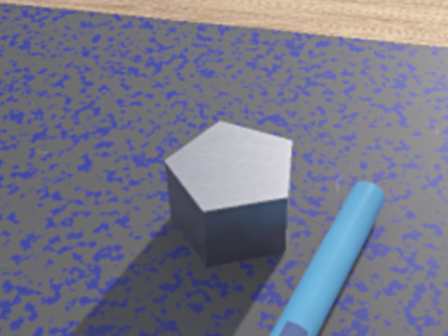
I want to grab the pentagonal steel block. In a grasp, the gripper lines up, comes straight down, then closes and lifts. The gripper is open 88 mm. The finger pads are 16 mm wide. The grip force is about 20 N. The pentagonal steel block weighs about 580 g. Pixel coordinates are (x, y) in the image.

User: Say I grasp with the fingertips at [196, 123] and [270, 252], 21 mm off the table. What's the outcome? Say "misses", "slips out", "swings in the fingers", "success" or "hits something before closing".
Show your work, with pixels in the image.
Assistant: Way in: clear.
The fingers overlap it by 14 mm from their tips.
Width at the pads: 54 mm
Once gripped, the pads press on it about 5° from head-on.
Weight: about 580 g
Center of mass: [234, 193], 2 mm horizontally from the middle of where it's gripped
The pads can hold that.
Answer: success
